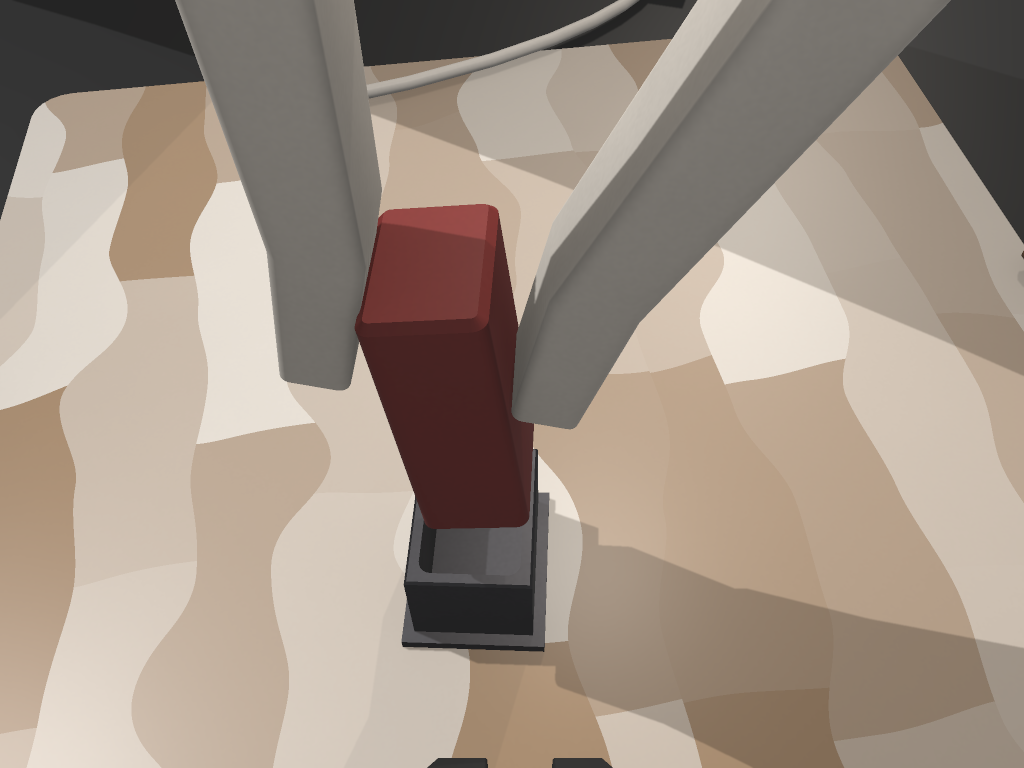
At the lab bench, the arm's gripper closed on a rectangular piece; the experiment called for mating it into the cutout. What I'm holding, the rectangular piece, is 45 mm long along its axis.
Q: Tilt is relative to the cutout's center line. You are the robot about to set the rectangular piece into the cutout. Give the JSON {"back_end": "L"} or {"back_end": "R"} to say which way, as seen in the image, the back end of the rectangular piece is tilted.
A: {"back_end": "L"}

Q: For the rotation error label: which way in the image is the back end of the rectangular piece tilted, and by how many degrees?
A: Left, 6°

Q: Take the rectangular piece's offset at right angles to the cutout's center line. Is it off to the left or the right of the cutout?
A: right

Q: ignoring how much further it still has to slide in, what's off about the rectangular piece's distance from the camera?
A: it's too far

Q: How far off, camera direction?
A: 1.0 mm too far from the camera.

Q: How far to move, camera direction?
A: 1.0 mm toward the camera.
